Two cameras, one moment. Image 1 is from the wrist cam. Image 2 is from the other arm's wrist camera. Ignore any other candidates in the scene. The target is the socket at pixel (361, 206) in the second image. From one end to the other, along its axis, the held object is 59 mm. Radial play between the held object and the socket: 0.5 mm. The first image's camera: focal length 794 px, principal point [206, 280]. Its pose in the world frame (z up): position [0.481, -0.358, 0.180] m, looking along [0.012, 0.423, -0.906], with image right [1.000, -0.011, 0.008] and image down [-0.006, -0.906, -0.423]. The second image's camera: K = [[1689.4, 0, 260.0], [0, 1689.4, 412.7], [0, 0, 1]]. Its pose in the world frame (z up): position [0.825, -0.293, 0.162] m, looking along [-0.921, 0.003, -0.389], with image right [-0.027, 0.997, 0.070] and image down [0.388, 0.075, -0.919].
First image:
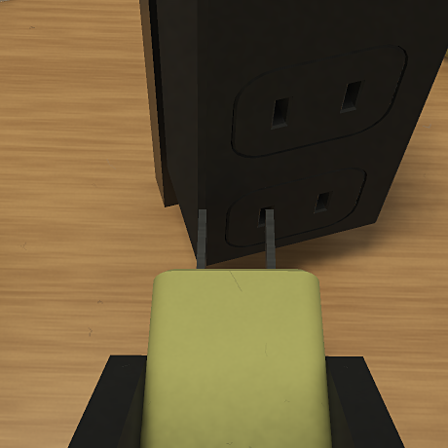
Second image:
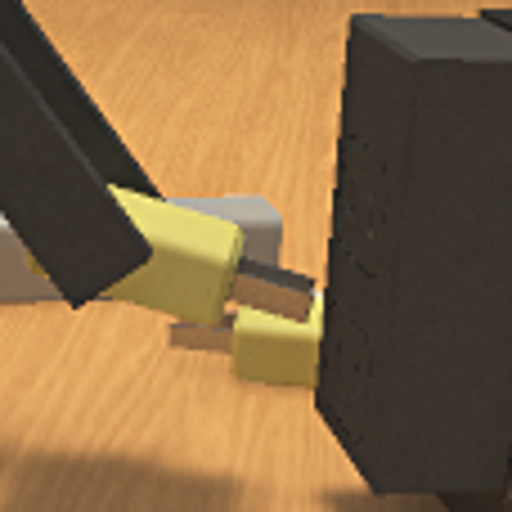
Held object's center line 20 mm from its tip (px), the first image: [235, 302]
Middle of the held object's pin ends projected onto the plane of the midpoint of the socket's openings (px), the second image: [330, 301]
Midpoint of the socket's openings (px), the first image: [317, 105]
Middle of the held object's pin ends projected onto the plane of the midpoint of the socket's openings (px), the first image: [229, 201]
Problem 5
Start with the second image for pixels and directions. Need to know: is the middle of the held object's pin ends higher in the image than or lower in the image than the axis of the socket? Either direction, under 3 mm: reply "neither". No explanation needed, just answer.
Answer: Lower
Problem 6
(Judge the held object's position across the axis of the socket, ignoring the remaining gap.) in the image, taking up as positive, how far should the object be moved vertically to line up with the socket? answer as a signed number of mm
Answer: +19.2 mm
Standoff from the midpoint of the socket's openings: 4.2 mm
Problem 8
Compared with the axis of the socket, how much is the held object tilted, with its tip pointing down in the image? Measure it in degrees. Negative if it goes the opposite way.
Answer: 17
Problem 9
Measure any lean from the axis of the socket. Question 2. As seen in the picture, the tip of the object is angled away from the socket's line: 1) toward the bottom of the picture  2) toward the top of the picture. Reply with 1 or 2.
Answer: 1
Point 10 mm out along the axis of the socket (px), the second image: [312, 206]
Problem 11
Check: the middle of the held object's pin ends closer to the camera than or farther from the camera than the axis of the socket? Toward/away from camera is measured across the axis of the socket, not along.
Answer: Farther
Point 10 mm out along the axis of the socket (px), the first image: [337, 152]
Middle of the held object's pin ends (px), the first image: [236, 219]
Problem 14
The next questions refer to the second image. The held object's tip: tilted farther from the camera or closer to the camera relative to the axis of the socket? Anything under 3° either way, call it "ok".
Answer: Closer
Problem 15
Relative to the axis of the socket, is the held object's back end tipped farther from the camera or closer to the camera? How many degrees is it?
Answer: 13° farther
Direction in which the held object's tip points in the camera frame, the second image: [0.96, 0.29, 0.05]
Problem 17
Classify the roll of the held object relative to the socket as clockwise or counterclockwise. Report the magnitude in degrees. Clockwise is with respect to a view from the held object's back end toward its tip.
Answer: 0°
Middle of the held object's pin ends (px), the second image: [311, 301]
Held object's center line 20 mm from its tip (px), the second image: [220, 273]
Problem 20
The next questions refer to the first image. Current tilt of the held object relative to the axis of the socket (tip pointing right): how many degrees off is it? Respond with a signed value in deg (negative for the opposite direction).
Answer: 13
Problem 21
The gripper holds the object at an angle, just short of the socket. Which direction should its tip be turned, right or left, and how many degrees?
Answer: Left, 13 degrees
